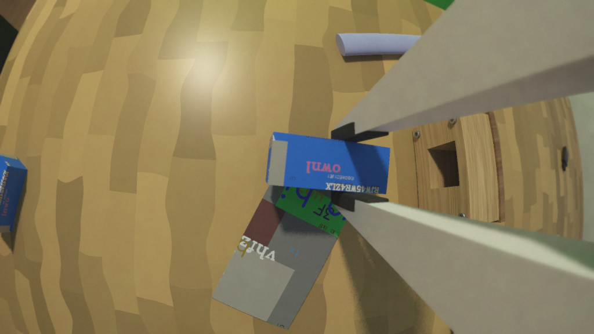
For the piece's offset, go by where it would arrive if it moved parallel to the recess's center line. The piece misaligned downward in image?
Yes
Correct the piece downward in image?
No
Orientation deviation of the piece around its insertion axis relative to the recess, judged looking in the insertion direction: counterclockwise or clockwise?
clockwise
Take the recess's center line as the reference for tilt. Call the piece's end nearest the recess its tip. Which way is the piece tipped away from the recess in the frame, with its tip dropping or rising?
dropping
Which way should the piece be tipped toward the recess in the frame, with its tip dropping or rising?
rising
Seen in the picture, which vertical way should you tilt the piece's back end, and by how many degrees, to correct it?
Down, 5.8°
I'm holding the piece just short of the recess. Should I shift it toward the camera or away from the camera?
I should shift it toward the camera.
